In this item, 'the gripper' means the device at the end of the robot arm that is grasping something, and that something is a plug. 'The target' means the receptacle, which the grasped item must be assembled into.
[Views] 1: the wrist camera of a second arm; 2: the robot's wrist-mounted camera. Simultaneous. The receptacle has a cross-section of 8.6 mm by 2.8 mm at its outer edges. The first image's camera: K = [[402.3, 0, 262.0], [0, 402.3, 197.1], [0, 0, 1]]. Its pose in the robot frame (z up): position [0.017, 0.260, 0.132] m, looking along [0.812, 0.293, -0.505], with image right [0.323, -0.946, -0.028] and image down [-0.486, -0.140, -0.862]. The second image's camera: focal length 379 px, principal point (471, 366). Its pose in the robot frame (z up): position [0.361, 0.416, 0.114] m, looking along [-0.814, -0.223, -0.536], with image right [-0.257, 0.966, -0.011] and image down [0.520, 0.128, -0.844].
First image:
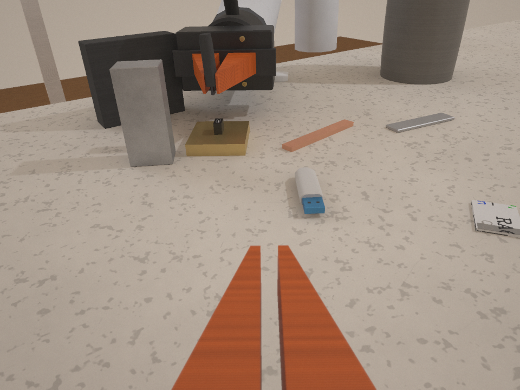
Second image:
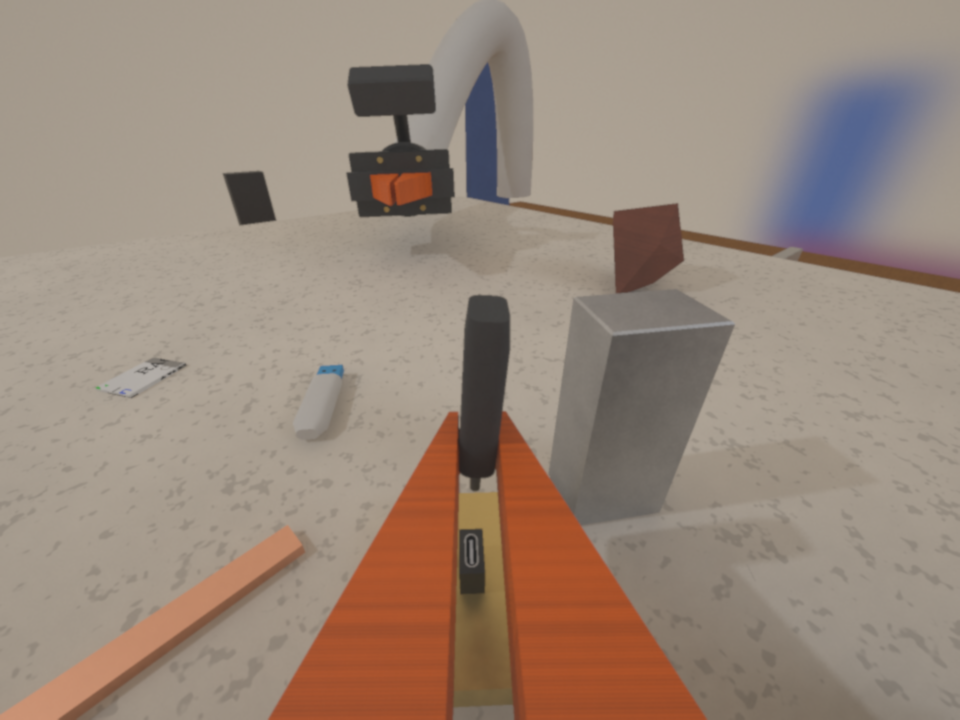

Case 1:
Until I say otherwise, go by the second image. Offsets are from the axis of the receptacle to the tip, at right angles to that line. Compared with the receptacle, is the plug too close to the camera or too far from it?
Too far
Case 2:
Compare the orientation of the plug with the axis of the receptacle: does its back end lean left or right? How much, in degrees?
right, 4°
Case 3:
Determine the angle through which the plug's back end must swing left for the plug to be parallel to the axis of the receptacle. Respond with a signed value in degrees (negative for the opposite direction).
4
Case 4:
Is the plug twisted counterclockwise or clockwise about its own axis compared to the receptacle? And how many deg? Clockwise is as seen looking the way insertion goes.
clockwise, 2°
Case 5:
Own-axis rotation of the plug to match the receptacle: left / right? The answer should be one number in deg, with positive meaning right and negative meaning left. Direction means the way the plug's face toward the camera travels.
2
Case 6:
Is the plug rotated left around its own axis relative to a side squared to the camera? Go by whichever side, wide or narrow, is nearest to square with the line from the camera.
no
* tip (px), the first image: (213, 94)
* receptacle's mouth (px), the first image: (218, 120)
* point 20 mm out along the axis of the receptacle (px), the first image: (216, 96)
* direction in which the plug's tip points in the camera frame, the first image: [0.09, 0.87, 0.49]
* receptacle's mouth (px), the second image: (471, 550)
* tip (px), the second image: (474, 477)
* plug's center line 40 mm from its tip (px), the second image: (486, 329)
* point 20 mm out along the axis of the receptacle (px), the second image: (470, 500)
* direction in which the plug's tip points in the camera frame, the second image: [-0.05, 0.83, 0.55]
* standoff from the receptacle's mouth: 23.3 mm
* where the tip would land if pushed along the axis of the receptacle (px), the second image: (475, 536)
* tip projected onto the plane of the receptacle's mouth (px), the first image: (216, 122)
